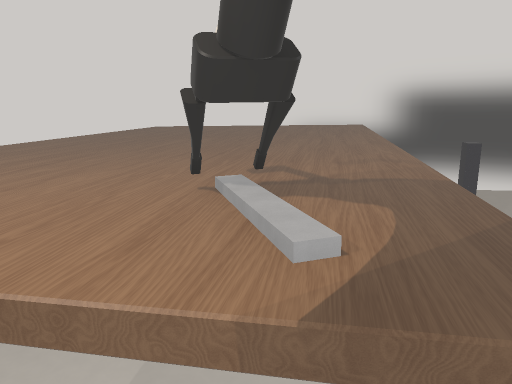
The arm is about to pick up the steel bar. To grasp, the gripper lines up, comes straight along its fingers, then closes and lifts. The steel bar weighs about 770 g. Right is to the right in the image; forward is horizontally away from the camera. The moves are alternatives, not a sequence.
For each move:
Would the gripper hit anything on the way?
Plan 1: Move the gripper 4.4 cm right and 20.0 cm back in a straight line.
No
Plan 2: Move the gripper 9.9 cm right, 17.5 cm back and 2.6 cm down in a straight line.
Yes
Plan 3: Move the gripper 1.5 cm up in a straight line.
No
